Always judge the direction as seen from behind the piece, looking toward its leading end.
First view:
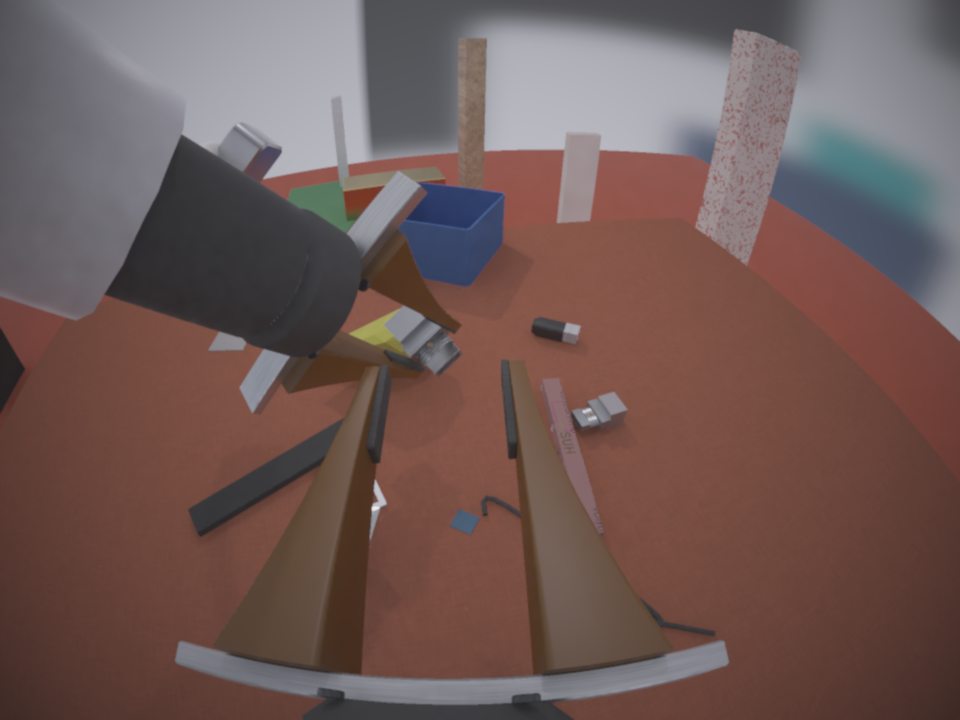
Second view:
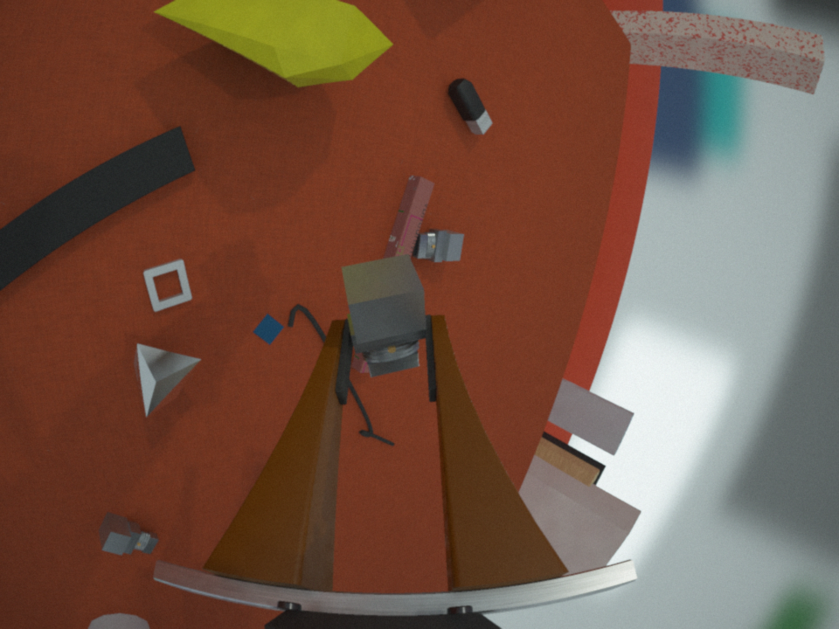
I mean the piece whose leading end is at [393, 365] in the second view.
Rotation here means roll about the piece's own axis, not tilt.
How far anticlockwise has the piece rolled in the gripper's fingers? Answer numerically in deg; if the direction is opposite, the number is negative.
13.2
